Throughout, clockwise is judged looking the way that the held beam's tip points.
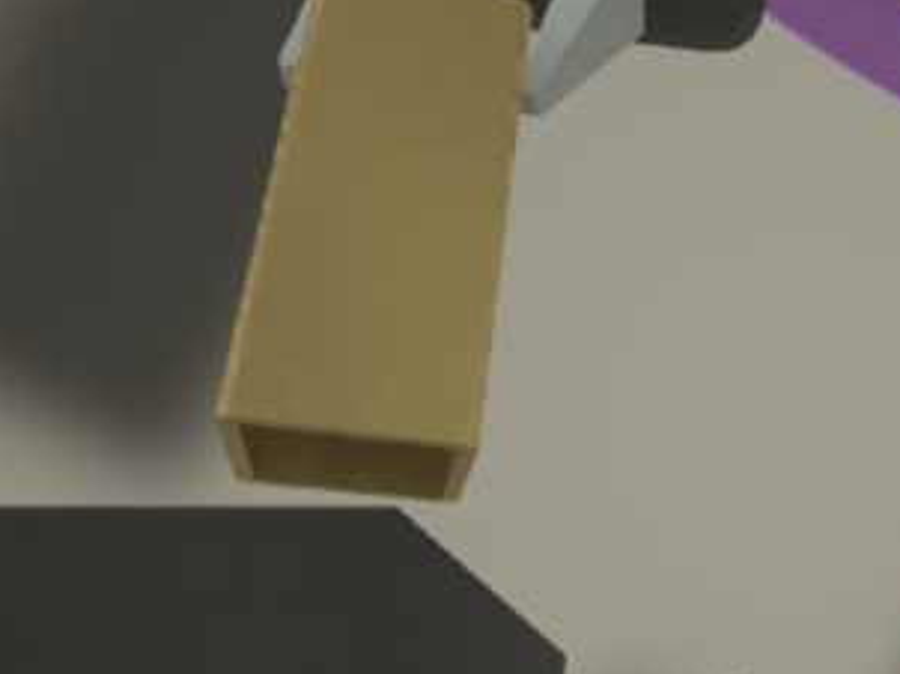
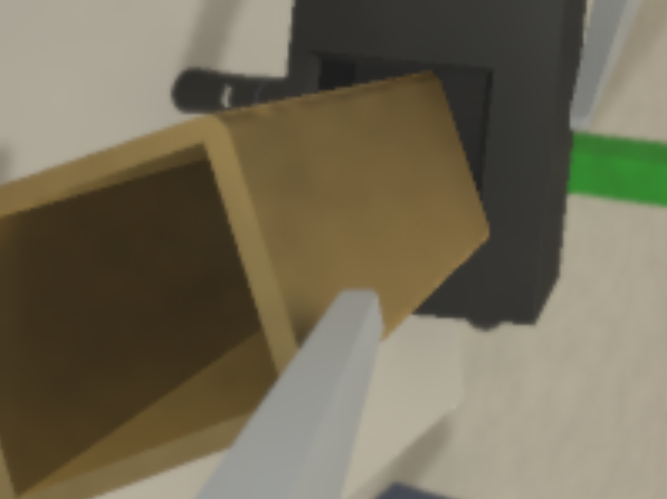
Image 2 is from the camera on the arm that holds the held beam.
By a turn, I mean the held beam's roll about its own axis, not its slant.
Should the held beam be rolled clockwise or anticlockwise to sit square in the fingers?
clockwise

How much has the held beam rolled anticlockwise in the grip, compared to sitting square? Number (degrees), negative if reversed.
19
